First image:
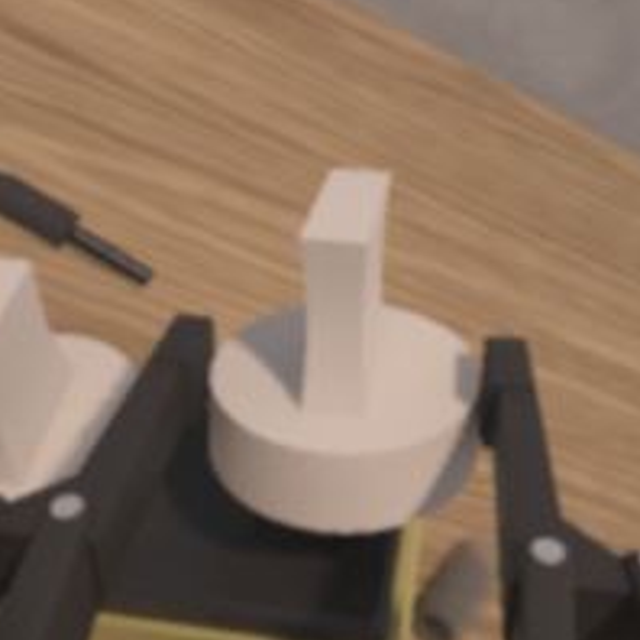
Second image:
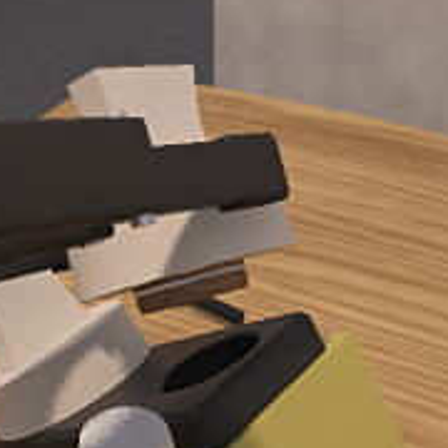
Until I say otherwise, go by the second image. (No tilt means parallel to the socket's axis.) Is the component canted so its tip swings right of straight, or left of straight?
Left
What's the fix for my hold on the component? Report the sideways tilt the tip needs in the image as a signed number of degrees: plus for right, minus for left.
13°
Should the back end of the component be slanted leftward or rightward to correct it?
It should be slanted leftward.
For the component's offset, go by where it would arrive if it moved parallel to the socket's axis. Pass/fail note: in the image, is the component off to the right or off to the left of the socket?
Off to the right
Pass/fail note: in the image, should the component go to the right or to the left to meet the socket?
To the left
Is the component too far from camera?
No
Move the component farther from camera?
Yes
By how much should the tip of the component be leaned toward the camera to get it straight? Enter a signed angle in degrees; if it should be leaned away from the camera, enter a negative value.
-10°
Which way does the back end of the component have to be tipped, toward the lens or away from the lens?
Toward the lens
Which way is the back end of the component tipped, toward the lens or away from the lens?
Away from the lens
